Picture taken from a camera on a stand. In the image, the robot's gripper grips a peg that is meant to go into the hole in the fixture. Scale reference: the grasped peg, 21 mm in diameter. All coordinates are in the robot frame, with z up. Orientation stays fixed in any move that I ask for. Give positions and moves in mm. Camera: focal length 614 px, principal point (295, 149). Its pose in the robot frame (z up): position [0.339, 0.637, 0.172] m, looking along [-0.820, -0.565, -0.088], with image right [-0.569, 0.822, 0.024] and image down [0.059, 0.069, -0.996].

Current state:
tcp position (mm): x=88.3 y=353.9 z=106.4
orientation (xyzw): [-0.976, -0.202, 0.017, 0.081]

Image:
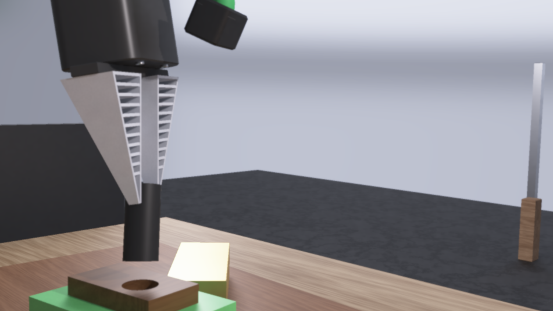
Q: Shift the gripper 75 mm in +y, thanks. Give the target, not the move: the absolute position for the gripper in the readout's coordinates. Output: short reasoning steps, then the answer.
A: Now at x=88.3 y=353.9 z=106.4
Move by x=0.0 y=75.0 z=0.0
x: 88.3 + 0.0 = 88.3
y: 353.9 + 75.0 = 428.9
z: 106.4 + 0.0 = 106.4
Answer: x=88.3 y=428.9 z=106.4
